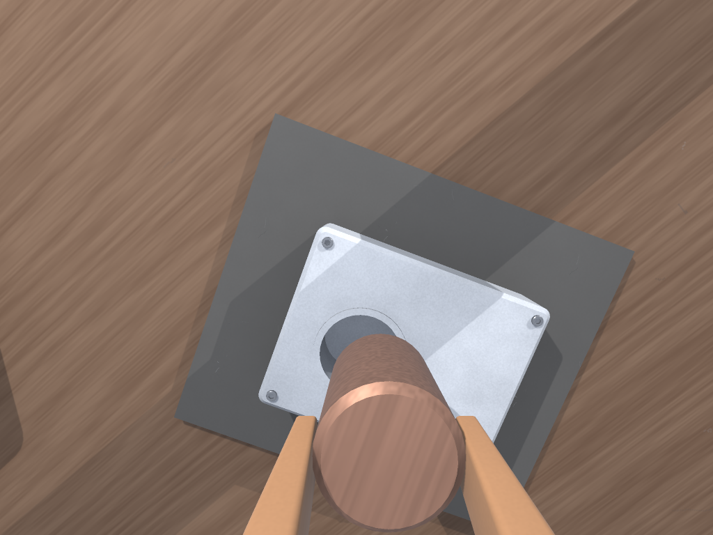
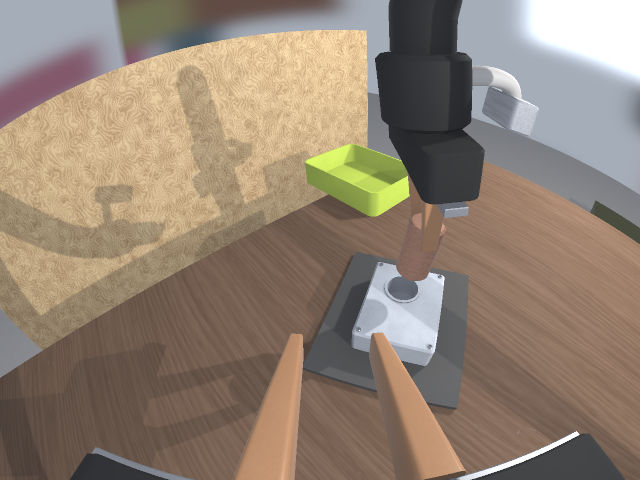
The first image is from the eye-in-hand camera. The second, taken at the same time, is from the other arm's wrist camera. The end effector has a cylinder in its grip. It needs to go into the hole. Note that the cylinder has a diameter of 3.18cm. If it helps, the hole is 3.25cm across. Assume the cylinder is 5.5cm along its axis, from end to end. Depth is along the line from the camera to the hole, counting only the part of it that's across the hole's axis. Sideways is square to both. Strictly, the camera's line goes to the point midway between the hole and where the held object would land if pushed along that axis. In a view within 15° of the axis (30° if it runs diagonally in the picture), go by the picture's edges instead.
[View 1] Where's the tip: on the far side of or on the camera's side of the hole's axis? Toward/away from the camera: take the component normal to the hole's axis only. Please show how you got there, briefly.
View 1: tip at (380, 381), hole at (360, 354)
View 2: tip at (411, 270), hole at (402, 287)
Let g be the gap along the axis, d the offset away from view 1's camera, and s the offset to the right in view 1
s ≈ 6.7 mm
In view 1 it looks 8.4 mm out along the axis: 0.34 g + 0.94 d - 0.05 s = 8.4
In view 2 it looks 17.9 mm out along the axis: 0.66 g - 0.28 d - 0.69 s = 17.9
Solving: g = 33.0 mm, d = -2.6 mm
Answer: camera's side
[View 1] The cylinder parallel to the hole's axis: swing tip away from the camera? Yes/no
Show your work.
If it were straight, the cylinder would be seen about 23° from end-on
It's seen about 17° from end-on
Its back end leans 23 - 17 = 6° towards the camera, so its tip points away from the camera
Answer: no
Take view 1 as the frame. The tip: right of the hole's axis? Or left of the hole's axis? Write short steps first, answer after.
Tip at (380, 381), hole at (360, 354)
Gap along the axis ≈ 32.8 mm
Pushed straight in, it lands at (376, 347)
Its miss has a component of 16.8 px right
Scale that way ≈ 2.5 px/mm
Offset = 16.8 / 2.5 = 6.7 mm
Answer: right
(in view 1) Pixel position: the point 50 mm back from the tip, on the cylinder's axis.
(388, 451)
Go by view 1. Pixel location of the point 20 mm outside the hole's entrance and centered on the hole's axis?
(359, 373)
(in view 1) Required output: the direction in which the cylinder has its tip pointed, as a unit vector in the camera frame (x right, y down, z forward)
[0.02, -0.04, 1.00]
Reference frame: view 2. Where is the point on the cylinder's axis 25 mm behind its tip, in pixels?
(419, 249)
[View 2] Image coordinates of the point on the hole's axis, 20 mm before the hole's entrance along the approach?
(405, 274)
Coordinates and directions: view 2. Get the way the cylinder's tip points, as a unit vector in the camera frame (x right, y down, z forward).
[-0.05, 0.77, 0.64]
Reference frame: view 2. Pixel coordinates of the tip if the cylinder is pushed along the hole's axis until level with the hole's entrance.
(406, 292)
